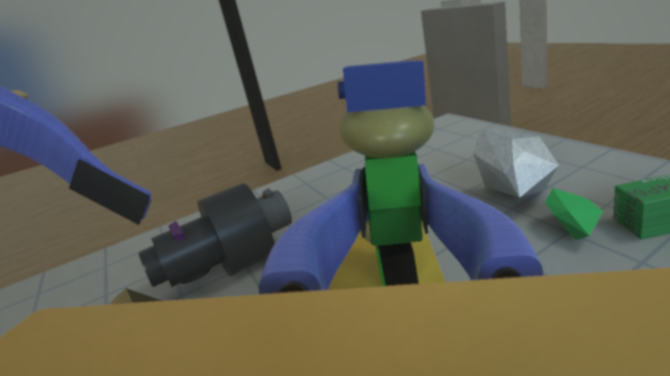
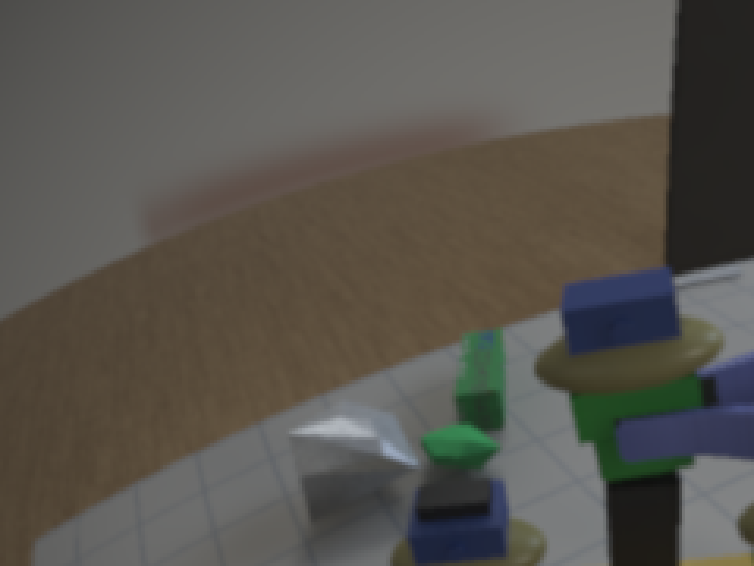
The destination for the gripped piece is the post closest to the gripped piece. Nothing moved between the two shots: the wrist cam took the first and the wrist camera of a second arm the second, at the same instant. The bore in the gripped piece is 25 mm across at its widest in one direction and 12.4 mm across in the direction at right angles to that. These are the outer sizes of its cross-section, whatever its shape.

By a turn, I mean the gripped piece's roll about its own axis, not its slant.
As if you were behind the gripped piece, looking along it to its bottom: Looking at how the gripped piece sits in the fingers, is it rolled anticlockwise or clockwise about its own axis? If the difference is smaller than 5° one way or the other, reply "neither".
neither
